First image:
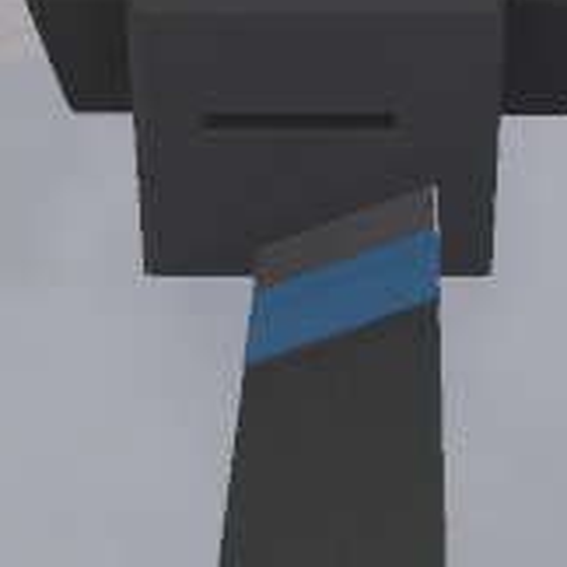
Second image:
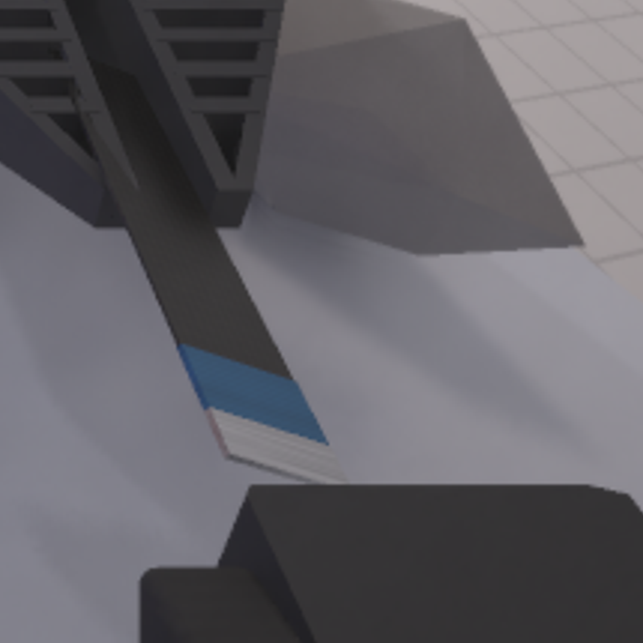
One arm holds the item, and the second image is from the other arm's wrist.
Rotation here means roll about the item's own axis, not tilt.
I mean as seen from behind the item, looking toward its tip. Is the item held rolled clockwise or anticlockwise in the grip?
Anticlockwise

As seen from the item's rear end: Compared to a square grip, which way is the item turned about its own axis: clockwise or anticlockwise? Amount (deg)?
Anticlockwise, 26°

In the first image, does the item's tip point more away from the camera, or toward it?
Away

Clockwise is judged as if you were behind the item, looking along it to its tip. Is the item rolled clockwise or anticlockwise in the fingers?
Anticlockwise
